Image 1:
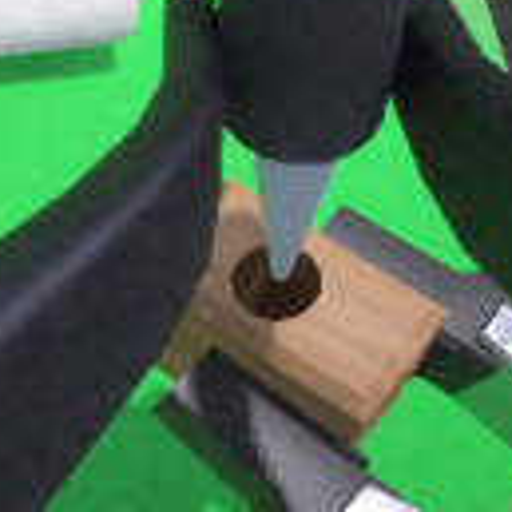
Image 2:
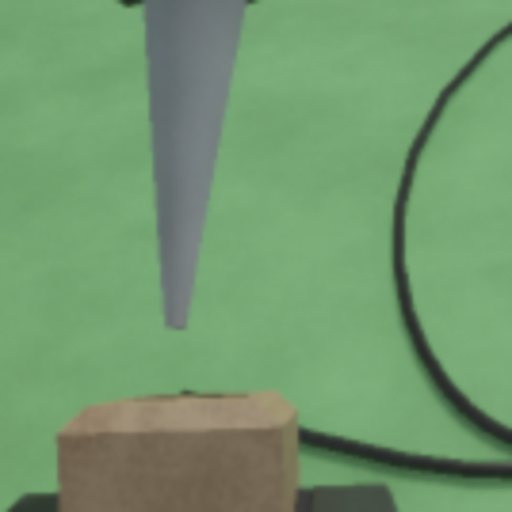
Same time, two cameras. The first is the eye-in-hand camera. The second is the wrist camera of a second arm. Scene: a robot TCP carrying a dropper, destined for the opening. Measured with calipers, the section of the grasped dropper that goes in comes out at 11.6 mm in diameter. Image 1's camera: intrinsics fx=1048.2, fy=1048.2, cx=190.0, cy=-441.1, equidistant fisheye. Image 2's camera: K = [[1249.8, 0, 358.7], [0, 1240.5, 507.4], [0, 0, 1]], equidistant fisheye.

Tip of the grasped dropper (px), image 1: (280, 271)
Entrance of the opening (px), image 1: (276, 281)
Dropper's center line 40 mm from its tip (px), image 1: (302, 89)
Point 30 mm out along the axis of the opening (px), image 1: (293, 182)
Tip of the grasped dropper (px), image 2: (175, 328)
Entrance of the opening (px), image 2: (190, 397)
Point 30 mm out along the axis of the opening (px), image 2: (184, 115)
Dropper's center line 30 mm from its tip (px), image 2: (191, 52)
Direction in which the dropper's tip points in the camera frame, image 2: [-0.04, 1.00, 0.06]
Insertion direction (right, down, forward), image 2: [0.03, 0.99, 0.12]
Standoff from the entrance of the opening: 7 mm
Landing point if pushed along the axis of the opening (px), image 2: (177, 397)
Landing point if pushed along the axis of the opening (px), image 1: (277, 291)

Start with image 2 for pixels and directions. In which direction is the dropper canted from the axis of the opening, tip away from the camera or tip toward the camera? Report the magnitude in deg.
Toward, 3°

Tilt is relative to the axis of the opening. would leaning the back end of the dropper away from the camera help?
no

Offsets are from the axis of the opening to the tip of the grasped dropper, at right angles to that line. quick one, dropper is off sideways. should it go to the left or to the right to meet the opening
to the right

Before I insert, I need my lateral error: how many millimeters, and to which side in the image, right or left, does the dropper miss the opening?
1 mm, left

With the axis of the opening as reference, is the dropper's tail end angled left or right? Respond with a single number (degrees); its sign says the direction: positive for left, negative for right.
-4

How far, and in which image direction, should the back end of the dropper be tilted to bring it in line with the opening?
4° to the left

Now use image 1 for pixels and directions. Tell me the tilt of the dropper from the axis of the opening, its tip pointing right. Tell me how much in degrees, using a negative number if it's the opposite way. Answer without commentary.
1
